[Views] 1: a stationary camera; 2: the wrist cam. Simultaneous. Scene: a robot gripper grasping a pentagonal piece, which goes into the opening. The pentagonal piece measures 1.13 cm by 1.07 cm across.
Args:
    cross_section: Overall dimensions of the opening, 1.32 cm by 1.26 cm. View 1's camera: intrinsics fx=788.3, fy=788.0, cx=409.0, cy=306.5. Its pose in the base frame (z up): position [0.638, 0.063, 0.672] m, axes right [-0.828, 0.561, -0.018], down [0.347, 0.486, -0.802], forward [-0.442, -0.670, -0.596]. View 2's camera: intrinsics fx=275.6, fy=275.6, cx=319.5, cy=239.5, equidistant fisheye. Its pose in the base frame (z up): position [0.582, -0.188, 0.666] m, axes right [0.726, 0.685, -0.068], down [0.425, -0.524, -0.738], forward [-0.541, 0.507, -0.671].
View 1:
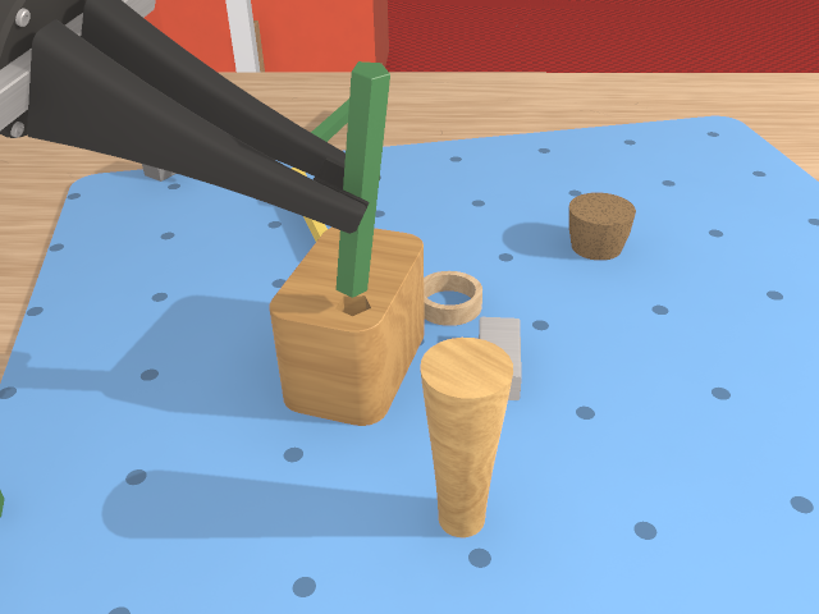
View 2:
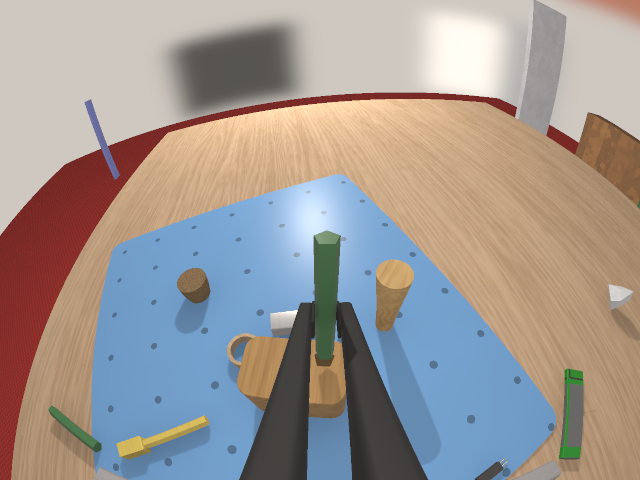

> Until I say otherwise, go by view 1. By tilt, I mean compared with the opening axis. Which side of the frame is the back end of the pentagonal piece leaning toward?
Right

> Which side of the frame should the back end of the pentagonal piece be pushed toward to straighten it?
Left
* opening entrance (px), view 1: (353,304)
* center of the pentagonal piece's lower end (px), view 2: (324,353)
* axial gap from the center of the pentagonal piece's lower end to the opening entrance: 8 mm
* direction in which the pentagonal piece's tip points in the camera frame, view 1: [-0.12, 0.73, 0.67]
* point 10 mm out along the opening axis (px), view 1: (351,282)
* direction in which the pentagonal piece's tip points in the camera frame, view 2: [0.00, 0.83, 0.55]

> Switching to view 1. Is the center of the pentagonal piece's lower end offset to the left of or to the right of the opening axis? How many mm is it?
0 mm
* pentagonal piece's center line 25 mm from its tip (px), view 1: (356,231)

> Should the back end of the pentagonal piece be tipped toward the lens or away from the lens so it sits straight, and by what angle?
Away from the lens, 6.4°
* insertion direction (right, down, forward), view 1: [0.02, 0.80, 0.60]
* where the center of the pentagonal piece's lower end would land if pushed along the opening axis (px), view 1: (352,306)
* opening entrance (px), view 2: (324,358)
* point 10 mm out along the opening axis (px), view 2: (323,352)
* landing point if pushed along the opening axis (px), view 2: (325,358)
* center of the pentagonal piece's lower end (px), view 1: (351,287)

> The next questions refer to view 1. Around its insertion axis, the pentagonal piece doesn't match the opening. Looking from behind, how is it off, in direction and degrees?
Counter-clockwise by 5.4°
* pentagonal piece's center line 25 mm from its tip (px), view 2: (325,328)

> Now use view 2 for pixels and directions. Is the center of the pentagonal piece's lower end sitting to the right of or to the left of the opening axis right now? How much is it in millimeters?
right, 1 mm
